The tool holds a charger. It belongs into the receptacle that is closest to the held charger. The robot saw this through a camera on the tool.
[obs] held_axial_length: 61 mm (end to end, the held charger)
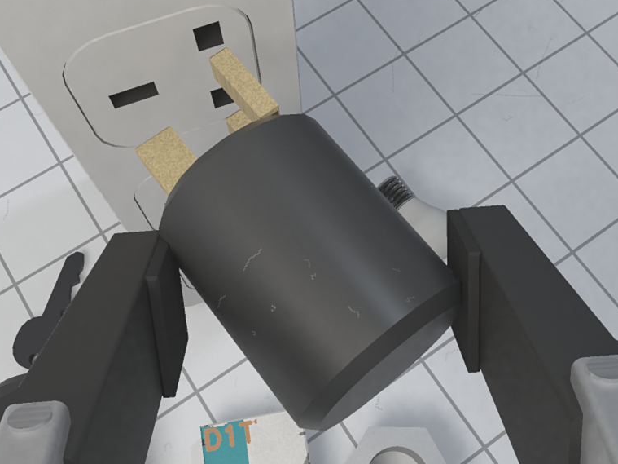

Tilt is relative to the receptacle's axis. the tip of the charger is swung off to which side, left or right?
left
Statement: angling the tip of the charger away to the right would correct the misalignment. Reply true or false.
true
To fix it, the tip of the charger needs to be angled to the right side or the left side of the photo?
It needs to be angled to the right side.
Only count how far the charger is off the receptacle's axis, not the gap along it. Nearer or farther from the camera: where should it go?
farther
